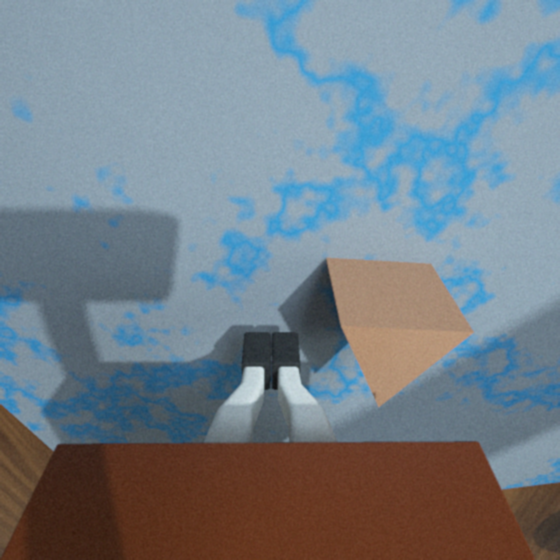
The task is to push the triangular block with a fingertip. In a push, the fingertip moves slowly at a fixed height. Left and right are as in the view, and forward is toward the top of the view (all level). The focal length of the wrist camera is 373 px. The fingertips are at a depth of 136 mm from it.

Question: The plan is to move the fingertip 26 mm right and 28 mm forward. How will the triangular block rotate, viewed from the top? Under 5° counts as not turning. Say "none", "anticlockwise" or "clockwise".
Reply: clockwise
